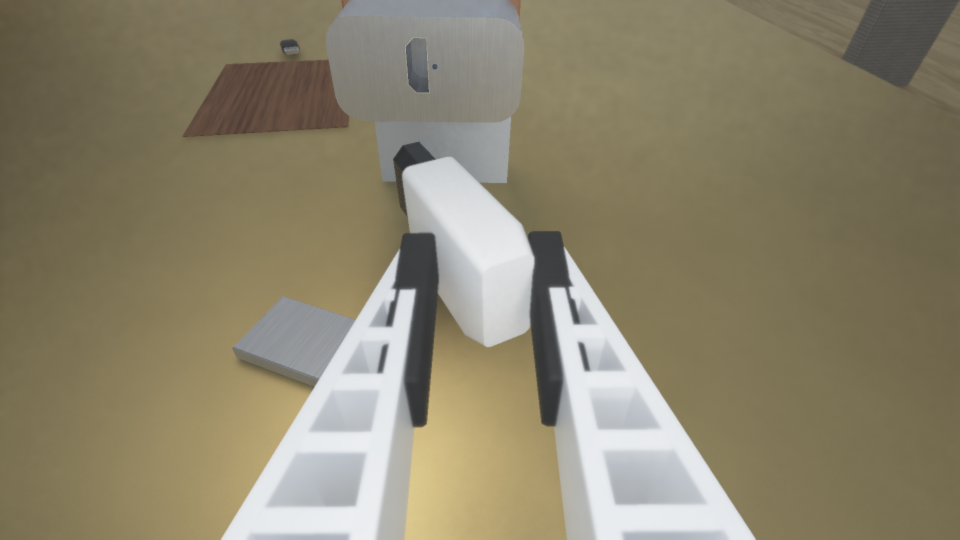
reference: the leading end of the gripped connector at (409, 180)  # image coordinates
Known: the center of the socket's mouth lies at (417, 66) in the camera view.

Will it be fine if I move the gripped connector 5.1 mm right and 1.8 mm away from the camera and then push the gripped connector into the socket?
Not yet. That move goes the wrong way. Tilt the gripped connector's back end 24° left and 11° away from the camera, pivoting on its tip. Shift the gripped connector 5.1 mm left and 1.8 mm away from the camera. Then push it straight in.
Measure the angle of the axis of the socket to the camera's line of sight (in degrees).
20°
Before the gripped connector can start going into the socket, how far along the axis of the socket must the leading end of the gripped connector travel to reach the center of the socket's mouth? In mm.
81.5 mm
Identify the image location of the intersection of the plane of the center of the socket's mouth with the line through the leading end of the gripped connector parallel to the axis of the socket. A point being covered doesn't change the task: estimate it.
(431, 65)
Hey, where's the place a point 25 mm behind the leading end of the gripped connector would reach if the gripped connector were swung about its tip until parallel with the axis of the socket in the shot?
(397, 241)
